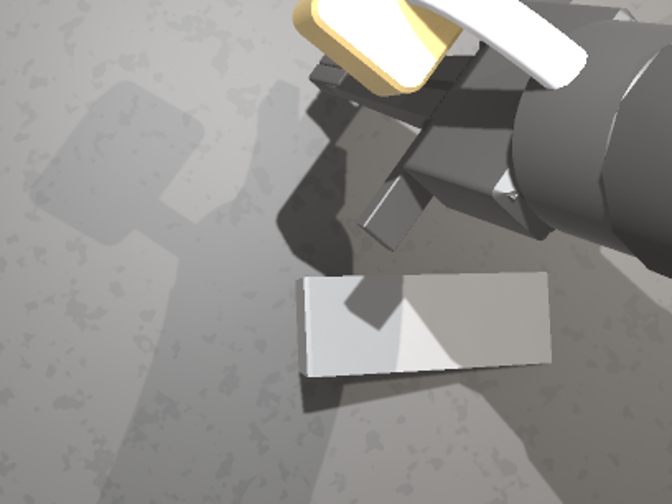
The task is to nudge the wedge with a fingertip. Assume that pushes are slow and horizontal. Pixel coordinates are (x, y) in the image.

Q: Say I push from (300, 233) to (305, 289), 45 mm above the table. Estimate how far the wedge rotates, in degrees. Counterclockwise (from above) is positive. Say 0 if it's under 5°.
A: 13
